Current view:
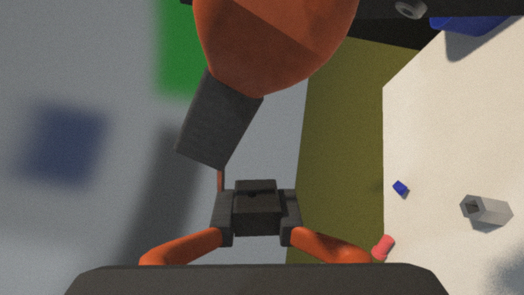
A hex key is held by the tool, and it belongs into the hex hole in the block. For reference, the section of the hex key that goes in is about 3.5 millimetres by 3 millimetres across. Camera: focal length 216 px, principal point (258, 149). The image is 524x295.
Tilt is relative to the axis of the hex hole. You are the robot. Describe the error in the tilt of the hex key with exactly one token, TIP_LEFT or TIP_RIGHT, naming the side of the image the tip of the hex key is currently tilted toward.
TIP_LEFT
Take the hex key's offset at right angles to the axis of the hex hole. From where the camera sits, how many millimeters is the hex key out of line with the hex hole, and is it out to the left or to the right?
13.2 mm, to the left
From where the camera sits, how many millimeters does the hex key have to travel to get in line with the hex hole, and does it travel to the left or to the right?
13.2 mm, to the right
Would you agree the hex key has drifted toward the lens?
No
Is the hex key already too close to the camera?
No
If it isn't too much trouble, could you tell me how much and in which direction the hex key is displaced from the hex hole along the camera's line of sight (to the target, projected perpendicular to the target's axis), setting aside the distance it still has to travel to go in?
2.2 mm away from the camera
